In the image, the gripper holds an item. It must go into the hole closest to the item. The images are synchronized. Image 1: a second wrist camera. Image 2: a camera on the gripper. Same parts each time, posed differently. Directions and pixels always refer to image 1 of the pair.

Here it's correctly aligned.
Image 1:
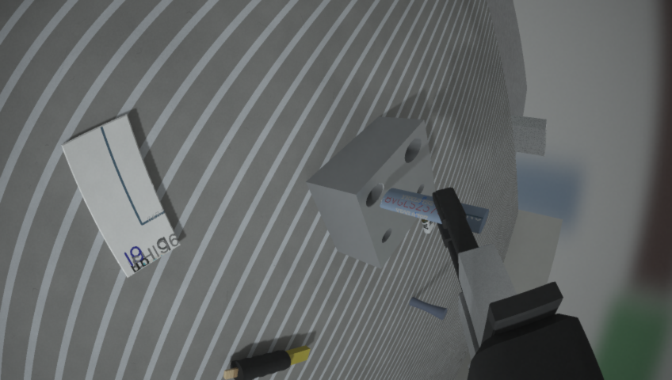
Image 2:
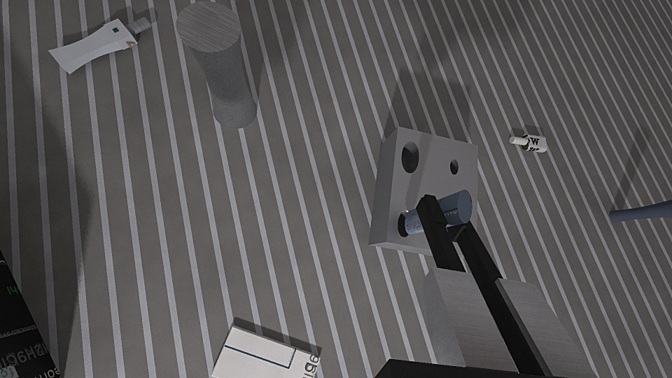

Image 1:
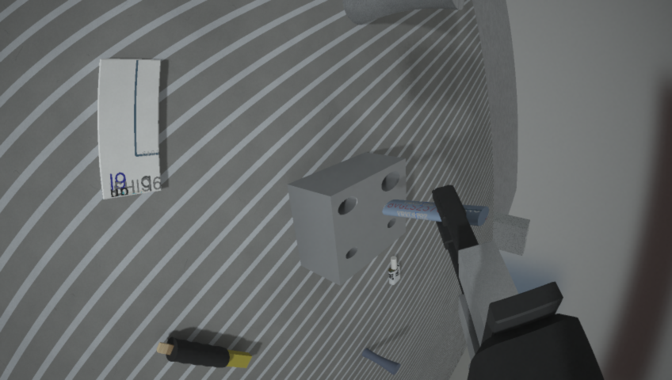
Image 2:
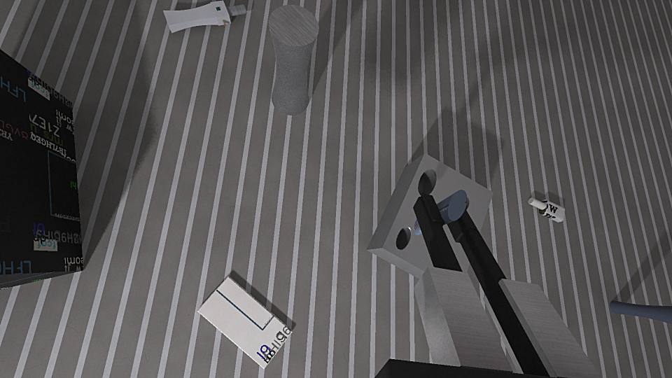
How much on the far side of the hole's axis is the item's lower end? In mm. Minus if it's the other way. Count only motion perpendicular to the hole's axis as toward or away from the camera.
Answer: 4
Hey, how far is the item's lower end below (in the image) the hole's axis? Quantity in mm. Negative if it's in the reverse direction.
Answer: -7
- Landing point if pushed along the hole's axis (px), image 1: (354, 197)
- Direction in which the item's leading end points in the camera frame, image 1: [-0.67, -0.04, 0.74]

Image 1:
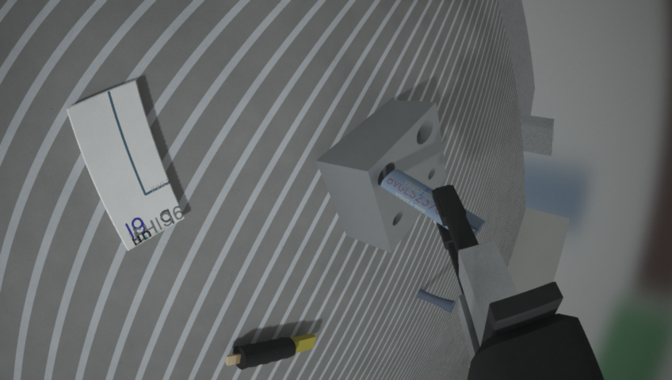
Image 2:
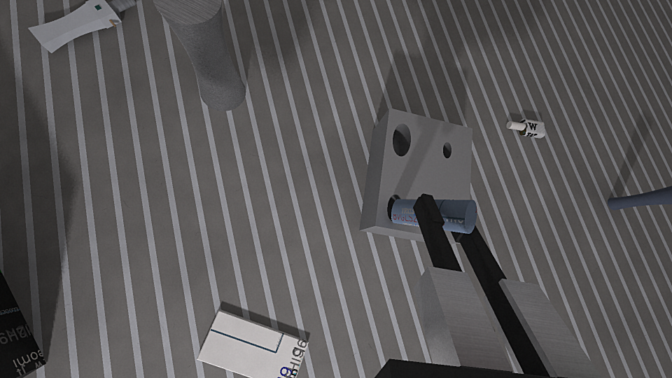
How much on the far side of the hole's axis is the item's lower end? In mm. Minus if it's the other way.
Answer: -2
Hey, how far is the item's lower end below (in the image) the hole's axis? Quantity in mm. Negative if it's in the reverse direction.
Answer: 2
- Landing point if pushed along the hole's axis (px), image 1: (384, 176)
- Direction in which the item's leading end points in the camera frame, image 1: [-0.69, -0.48, 0.55]
